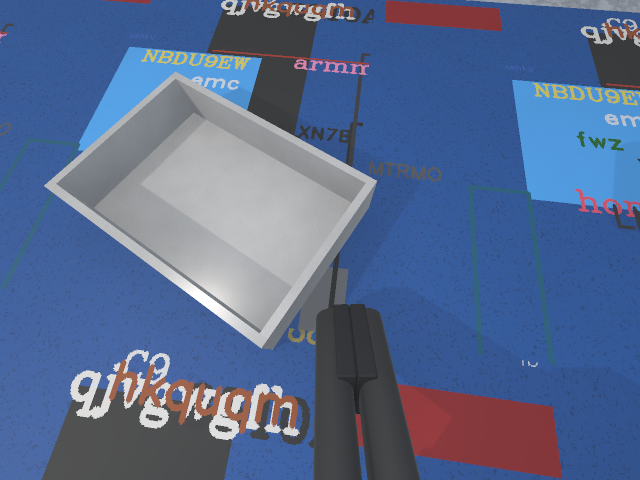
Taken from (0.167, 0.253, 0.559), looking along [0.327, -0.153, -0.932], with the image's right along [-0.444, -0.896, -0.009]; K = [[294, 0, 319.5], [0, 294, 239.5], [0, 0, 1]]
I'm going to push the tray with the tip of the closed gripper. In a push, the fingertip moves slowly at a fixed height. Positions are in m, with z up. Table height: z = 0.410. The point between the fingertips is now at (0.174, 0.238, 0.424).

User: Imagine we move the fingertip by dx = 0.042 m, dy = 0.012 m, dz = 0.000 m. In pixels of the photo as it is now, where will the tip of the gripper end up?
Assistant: (285, 254)

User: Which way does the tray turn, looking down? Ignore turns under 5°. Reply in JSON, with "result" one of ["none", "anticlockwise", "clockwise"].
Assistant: {"result": "none"}

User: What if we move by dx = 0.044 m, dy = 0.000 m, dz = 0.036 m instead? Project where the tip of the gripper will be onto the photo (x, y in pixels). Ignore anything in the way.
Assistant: (300, 205)
